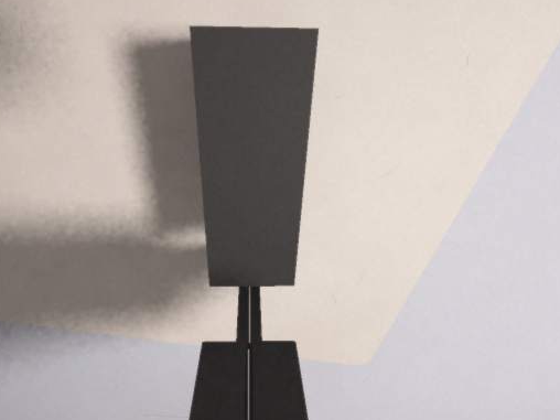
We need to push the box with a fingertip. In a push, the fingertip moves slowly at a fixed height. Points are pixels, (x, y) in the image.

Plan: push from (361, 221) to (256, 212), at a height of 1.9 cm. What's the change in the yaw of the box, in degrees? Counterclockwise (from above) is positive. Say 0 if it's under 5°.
-19
